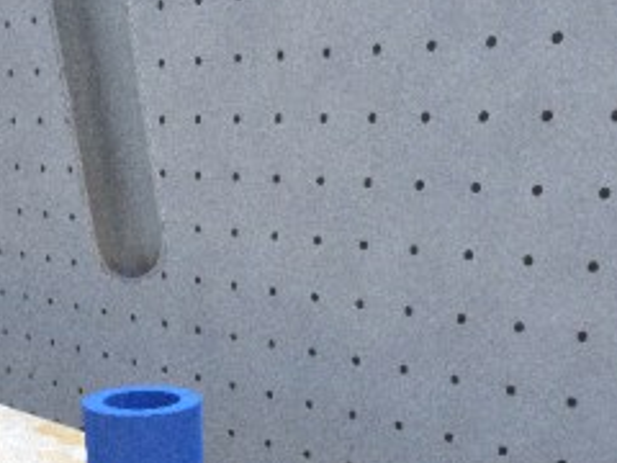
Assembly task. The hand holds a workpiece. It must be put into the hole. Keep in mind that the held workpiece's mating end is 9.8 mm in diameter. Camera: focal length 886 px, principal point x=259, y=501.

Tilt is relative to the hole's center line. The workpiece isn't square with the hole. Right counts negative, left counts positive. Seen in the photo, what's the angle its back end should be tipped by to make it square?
-6.8°
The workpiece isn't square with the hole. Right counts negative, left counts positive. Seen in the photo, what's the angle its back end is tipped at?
6.8°
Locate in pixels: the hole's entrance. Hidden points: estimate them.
x=142, y=399
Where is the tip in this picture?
x=136, y=283
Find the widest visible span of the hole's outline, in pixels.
78 px
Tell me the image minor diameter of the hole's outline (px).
19 px
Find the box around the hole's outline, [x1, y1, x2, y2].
[102, 390, 180, 409]
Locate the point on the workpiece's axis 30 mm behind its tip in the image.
x=92, y=24
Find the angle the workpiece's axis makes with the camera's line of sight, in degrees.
82.4 deg
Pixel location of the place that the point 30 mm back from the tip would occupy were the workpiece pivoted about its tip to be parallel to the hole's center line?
x=122, y=23
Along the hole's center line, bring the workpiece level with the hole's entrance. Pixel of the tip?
x=142, y=399
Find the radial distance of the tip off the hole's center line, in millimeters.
0.1 mm
